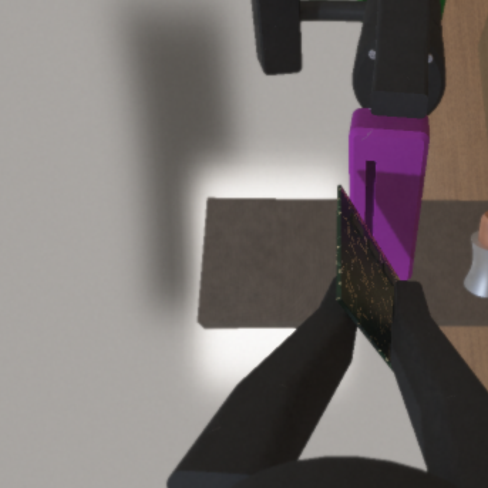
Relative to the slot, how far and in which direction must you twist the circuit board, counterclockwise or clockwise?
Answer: Twist it 27.8° clockwise.
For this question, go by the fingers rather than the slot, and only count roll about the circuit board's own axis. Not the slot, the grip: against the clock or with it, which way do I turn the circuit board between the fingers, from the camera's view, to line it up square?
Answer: with
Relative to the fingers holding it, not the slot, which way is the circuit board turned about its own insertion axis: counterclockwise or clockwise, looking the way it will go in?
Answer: Counterclockwise
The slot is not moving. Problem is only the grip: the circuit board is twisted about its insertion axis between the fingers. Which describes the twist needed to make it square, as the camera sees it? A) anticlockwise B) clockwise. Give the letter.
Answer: B
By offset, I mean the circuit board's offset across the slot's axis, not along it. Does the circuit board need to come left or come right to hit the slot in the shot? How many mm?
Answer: Left, 2.9 mm
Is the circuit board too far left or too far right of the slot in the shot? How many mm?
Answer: Right, 2.9 mm
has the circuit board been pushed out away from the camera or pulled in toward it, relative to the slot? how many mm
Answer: pulled in toward the camera, 1.3 mm
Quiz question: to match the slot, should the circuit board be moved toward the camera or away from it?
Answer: Away from it
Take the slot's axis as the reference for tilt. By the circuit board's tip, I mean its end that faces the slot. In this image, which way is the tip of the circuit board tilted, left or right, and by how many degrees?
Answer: Left, 5.9 degrees
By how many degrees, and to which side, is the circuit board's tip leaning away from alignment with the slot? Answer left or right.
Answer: 5.9 degrees, left
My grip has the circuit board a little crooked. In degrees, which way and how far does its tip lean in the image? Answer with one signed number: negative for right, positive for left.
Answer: 5.9°
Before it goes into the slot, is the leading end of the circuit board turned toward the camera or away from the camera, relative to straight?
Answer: away
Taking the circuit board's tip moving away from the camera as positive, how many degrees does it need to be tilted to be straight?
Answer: -5.0°
